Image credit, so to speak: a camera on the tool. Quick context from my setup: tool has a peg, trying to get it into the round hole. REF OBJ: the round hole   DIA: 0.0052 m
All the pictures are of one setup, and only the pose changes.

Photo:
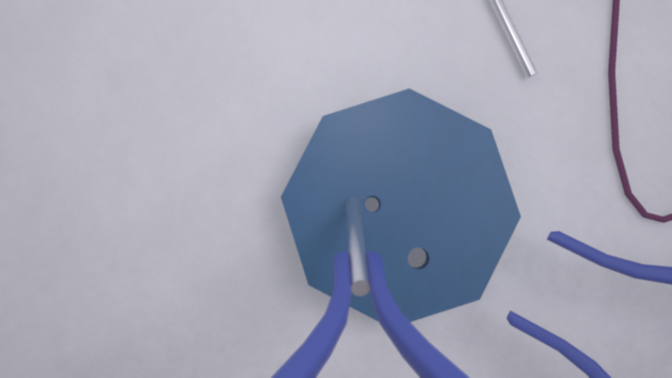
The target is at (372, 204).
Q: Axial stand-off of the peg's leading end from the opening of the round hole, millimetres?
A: Unclear when looking along the axis: about 0 to 17 mm. A look from the side would help.

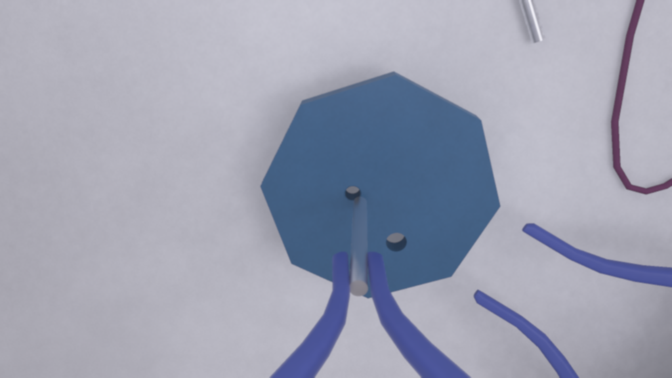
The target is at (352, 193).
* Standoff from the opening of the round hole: 1.9 mm

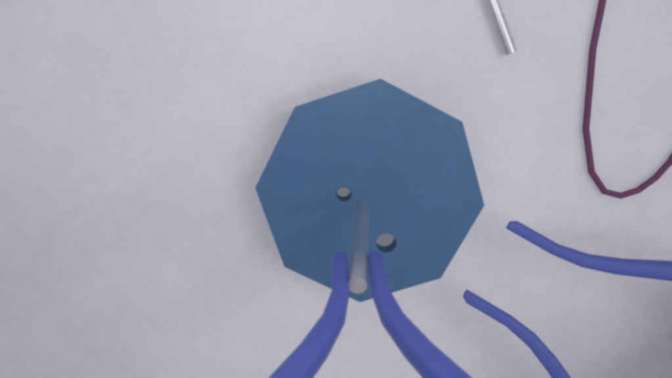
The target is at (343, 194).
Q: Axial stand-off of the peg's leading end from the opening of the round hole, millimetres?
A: Unclear when looking along the axis: about 6 to 26 mm. A look from the side would help.

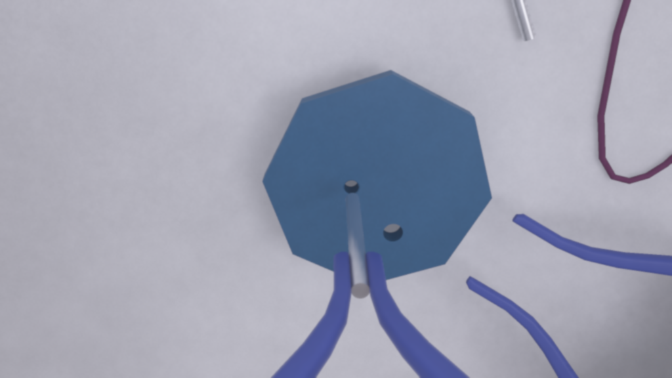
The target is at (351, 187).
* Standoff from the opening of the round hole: 9.6 mm

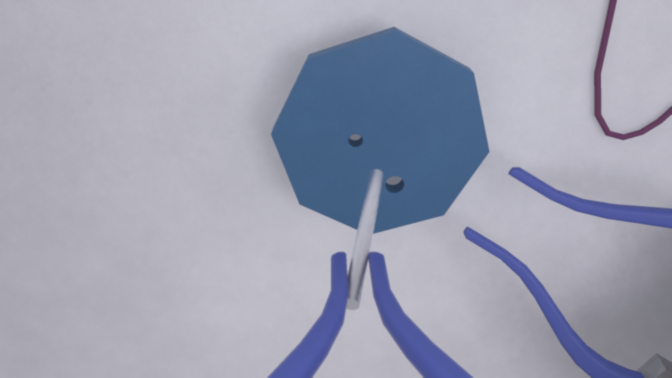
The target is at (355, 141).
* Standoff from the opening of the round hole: 27.5 mm

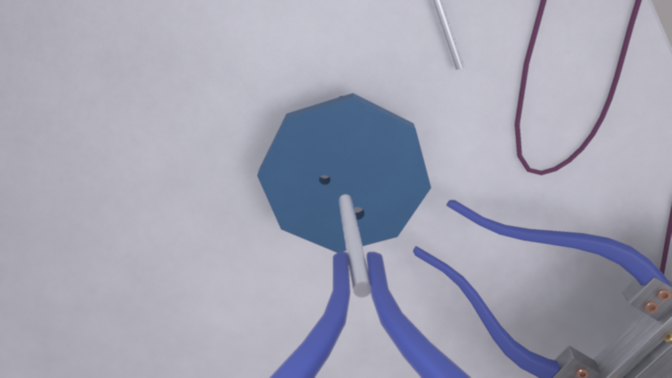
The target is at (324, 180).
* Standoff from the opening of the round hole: 63.0 mm
